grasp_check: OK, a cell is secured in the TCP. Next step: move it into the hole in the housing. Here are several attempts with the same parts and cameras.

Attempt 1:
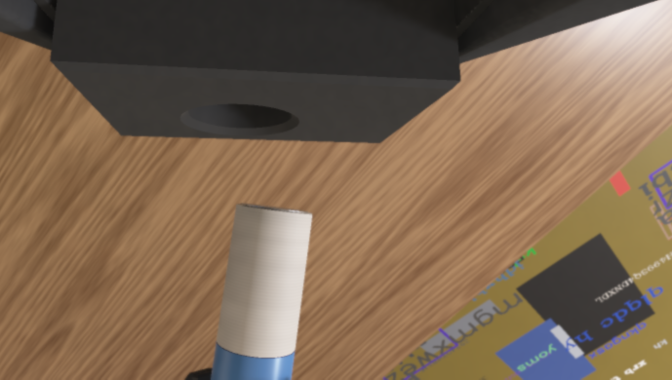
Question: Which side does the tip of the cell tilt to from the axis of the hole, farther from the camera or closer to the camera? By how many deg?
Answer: closer, 6.9°
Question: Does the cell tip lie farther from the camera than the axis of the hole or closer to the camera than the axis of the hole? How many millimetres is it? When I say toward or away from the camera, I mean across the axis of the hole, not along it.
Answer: farther, 14.4 mm
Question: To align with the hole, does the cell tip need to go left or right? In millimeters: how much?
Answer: left, 6.1 mm
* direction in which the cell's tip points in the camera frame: [0.13, -0.99, 0.11]

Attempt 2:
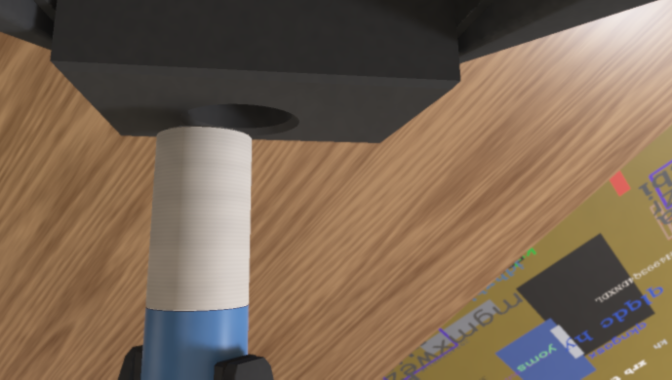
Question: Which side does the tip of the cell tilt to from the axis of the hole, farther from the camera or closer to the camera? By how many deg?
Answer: 0.0°
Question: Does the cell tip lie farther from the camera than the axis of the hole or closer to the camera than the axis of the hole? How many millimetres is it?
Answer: closer, 2.4 mm
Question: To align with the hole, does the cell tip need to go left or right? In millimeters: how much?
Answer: right, 5.4 mm
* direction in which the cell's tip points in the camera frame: [0.00, -0.98, 0.22]

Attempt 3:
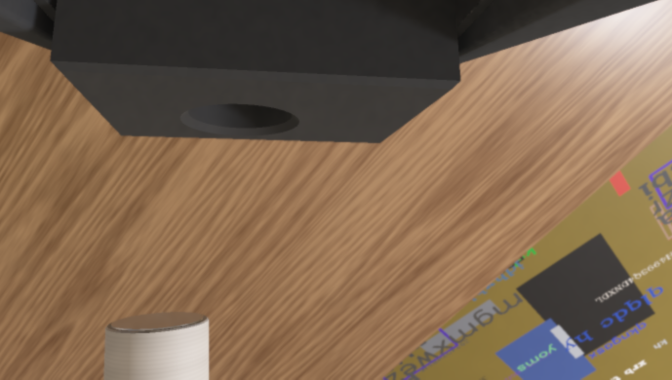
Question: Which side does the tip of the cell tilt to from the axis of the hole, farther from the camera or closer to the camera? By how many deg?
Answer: closer, 2.6°
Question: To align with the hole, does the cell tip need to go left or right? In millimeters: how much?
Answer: right, 11.1 mm
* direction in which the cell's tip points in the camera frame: [-0.03, -0.99, 0.17]

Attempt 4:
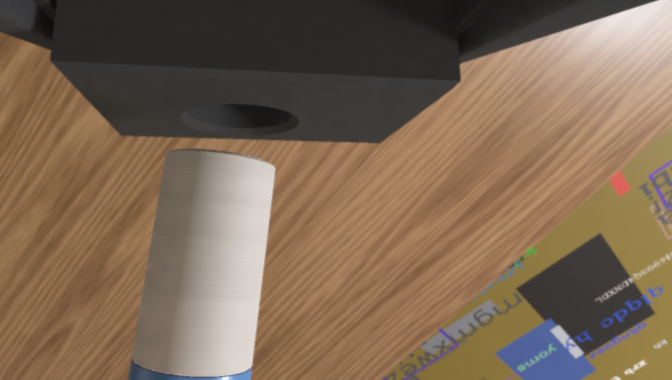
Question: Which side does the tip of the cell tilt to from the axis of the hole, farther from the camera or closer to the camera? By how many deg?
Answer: closer, 1.6°
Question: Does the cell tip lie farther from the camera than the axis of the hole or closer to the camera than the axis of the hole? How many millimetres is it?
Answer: closer, 12.8 mm
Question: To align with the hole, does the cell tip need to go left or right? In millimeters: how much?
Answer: right, 2.5 mm
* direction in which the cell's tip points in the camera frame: [0.10, -0.97, 0.21]

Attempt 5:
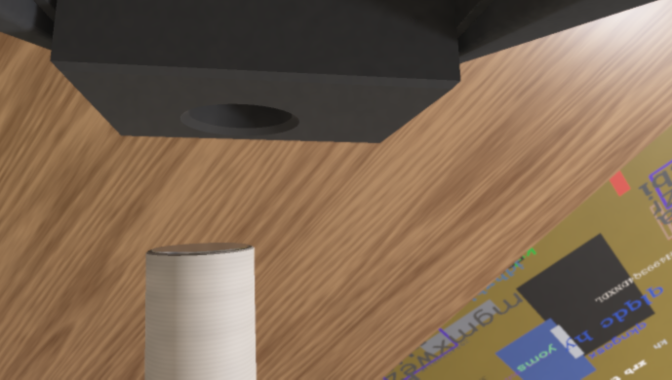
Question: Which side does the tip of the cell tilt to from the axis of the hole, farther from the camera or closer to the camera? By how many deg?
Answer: closer, 5.8°
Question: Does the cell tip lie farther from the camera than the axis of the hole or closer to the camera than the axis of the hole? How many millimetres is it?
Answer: closer, 7.5 mm
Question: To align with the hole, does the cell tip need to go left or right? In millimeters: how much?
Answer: right, 5.2 mm
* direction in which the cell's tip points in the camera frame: [-0.03, -0.99, 0.11]

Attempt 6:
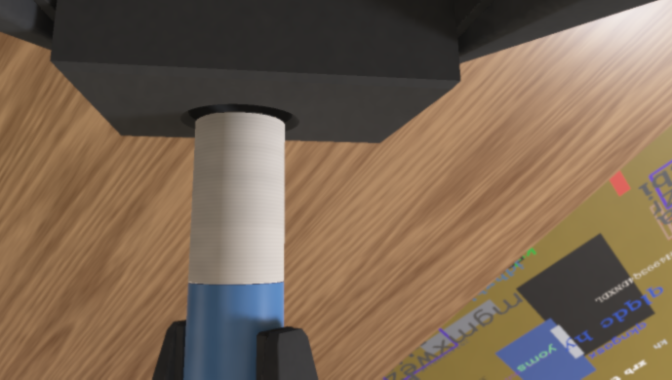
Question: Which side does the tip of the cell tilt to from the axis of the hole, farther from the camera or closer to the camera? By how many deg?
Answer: 0.0°
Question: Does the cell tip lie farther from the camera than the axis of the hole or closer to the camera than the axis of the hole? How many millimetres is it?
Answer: 0.0 mm
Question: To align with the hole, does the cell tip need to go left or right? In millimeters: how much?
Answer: 0.0 mm
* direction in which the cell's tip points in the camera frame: [0.00, -0.98, 0.22]

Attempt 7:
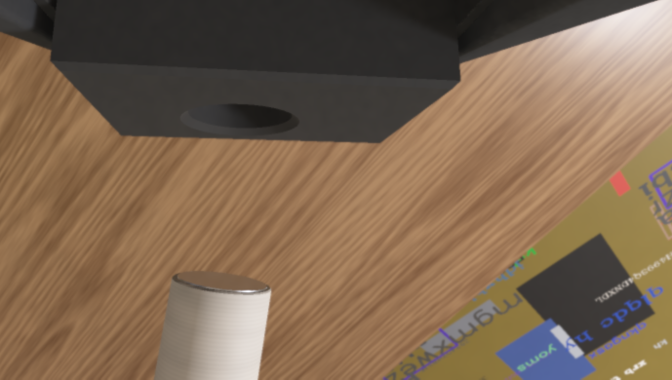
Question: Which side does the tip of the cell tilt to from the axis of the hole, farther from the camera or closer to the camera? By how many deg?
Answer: closer, 7.1°
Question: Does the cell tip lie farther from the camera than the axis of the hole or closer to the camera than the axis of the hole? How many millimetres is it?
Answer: closer, 3.0 mm
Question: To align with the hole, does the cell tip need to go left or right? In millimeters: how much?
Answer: right, 2.0 mm
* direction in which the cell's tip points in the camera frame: [0.15, -0.98, 0.12]

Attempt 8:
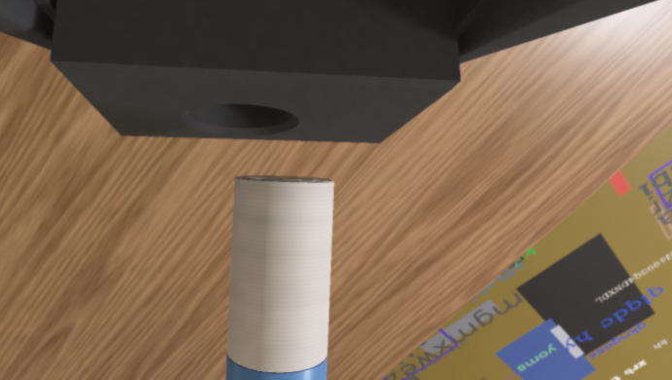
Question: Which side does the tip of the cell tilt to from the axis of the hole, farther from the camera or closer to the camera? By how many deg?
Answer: closer, 10.9°
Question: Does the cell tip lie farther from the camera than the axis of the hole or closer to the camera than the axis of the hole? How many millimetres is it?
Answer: closer, 7.0 mm
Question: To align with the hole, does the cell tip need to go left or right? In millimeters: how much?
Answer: left, 6.8 mm
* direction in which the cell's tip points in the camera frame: [0.04, -1.00, 0.03]
